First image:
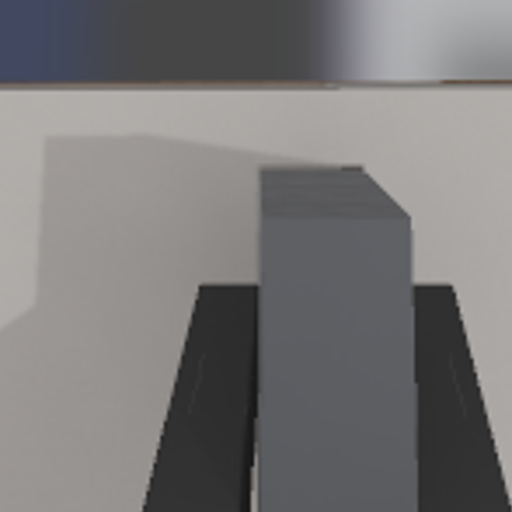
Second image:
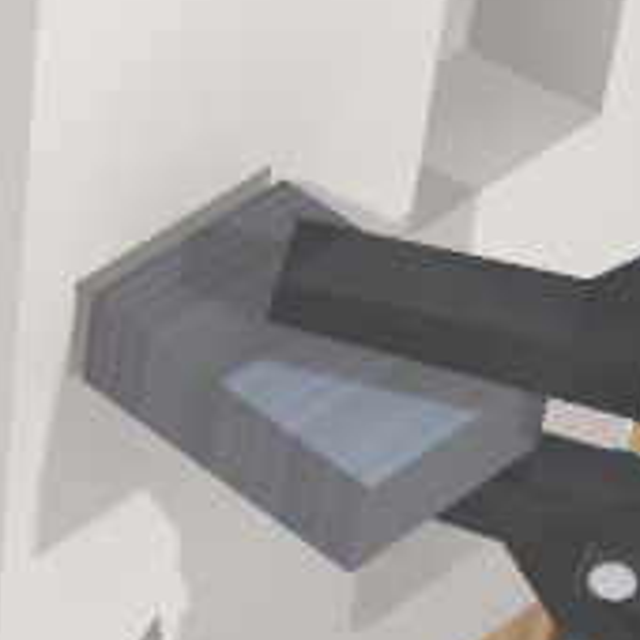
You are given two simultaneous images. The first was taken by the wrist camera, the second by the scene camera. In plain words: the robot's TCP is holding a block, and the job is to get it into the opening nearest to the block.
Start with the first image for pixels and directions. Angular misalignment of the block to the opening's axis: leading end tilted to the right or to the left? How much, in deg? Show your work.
Leading end at (312, 308)
30 mm back along its center line: (333, 397)
If it were straight, that would be at (355, 399)
The difference has a component of 21.7 px to the left
At about 13.0 px/mm, that's 21.7 / 13.0 = 1.7 mm
Its back end leans asin(1.7 / 30) = 3° that way, so its leading end points to the right
Answer: right, 3°
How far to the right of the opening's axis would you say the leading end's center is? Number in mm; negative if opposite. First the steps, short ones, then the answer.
Leading end at (312, 308), opening at (310, 304)
Gap along the axis ≈ 1.6 mm
Pushed straight in, it lands at (310, 305)
Its miss has a component of 0.0 px to the right
Scale that way ≈ 9.44 px/mm
Offset = 0.0 / 9.44 = 0.0 mm
Answer: 0.0
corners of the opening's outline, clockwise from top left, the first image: (255, 165), (364, 164), (368, 450), (252, 455)
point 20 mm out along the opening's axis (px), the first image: (335, 357)
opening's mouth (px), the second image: (170, 270)
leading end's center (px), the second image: (182, 277)
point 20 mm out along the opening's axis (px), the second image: (323, 365)
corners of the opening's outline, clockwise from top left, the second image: (76, 282), (271, 164), (259, 258), (68, 378)
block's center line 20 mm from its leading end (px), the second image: (334, 382)
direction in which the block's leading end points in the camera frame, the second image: [-0.66, -0.57, 0.49]
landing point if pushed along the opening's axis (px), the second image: (170, 270)
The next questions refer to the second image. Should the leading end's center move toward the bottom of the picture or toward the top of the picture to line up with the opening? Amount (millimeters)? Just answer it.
0.0 mm
